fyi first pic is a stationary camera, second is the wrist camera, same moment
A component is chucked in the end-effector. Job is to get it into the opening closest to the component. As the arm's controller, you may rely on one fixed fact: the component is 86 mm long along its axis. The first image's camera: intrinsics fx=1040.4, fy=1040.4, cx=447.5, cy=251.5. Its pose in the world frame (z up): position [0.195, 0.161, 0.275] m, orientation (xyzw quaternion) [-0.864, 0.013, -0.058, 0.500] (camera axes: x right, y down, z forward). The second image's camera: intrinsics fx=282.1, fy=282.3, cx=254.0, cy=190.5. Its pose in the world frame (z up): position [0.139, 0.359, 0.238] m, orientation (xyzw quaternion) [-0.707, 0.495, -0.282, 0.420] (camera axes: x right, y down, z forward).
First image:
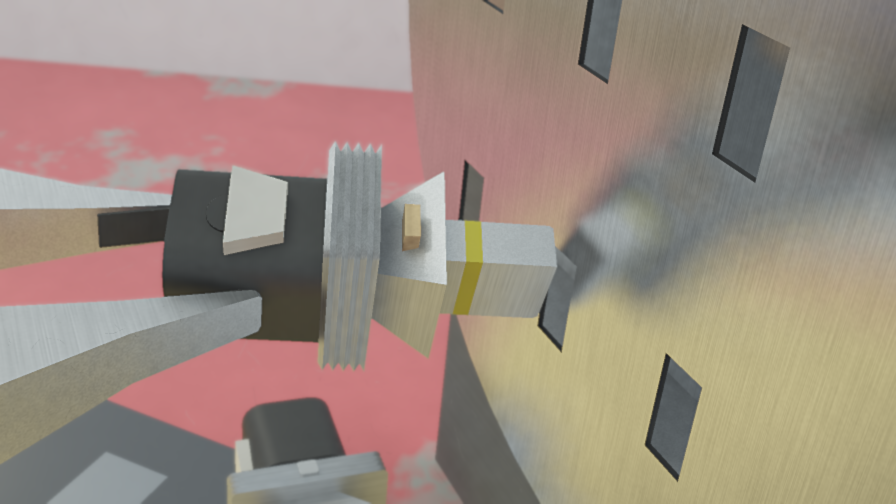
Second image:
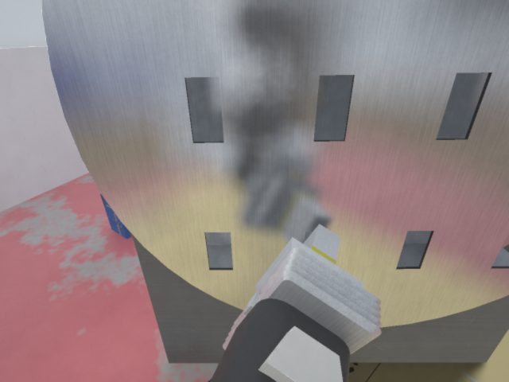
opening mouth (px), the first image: [555, 297]
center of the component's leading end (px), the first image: [545, 273]
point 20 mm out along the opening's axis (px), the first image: [482, 310]
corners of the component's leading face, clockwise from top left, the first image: [553, 228], [556, 266], [537, 316], [534, 279]
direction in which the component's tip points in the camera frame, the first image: [0.99, 0.06, 0.12]
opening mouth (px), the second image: [316, 251]
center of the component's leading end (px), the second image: [316, 245]
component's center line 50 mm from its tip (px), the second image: [289, 337]
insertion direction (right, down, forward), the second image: [0.01, -0.49, 0.87]
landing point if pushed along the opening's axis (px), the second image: [315, 240]
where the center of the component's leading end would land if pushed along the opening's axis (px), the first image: [557, 271]

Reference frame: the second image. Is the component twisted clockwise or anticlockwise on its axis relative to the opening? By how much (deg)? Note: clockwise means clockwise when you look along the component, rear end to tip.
clockwise, 26.4°

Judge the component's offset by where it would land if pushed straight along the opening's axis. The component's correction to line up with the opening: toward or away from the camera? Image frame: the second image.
Away

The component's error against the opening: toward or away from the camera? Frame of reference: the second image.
Toward

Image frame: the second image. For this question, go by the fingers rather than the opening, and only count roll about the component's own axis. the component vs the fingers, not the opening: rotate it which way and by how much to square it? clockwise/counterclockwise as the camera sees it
counterclockwise, 26.6°

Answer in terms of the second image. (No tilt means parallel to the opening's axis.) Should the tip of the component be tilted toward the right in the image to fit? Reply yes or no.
no

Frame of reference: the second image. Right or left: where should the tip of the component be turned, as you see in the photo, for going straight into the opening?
left

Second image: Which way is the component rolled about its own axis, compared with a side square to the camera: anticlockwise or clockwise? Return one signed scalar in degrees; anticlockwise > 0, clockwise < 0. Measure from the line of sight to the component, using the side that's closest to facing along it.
-18.8

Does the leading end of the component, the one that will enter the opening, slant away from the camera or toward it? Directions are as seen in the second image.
away

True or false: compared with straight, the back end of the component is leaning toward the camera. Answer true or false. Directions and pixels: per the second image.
true

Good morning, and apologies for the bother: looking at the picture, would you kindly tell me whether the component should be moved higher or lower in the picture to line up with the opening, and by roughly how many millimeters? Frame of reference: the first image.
Lower, by 6.1 mm

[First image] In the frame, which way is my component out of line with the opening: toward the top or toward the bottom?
top
